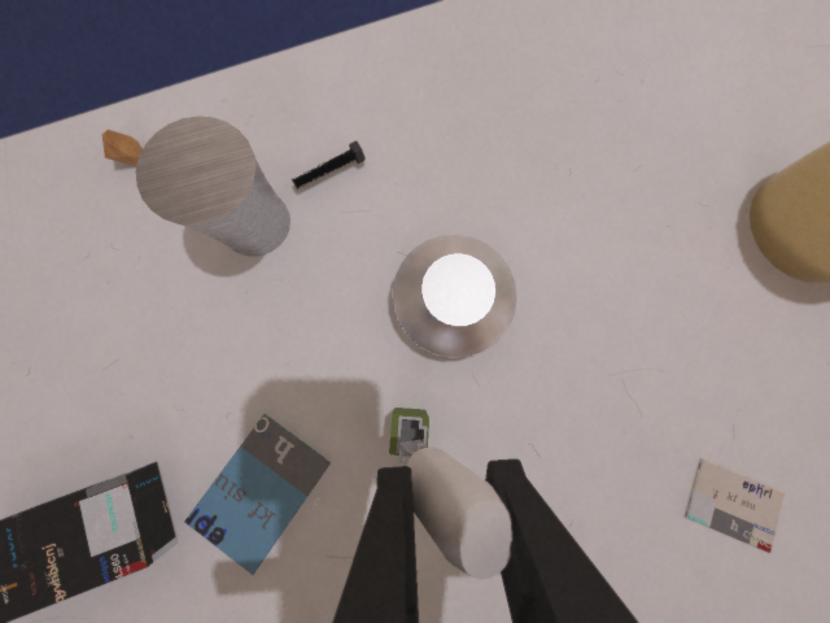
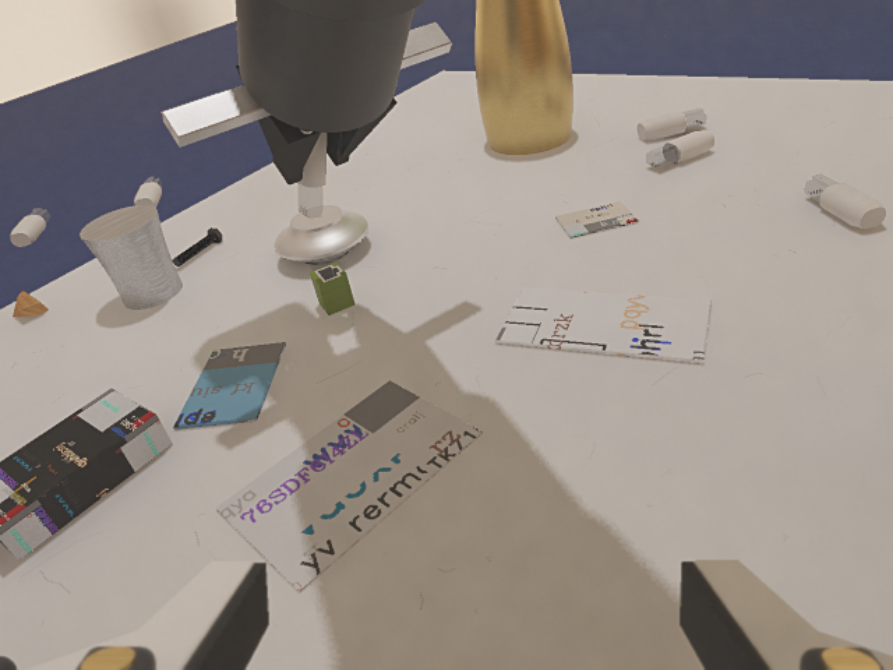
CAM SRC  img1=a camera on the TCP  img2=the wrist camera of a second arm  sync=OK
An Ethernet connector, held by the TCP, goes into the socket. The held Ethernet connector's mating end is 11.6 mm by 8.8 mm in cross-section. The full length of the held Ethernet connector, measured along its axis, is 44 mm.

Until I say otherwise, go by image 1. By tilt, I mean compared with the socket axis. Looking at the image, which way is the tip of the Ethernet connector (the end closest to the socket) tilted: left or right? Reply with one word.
left
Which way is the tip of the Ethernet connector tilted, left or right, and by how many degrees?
Left, 17 degrees
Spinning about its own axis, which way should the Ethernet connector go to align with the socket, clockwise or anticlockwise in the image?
It should go clockwise.
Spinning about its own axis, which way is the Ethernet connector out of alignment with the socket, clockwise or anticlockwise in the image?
It's out anticlockwise.
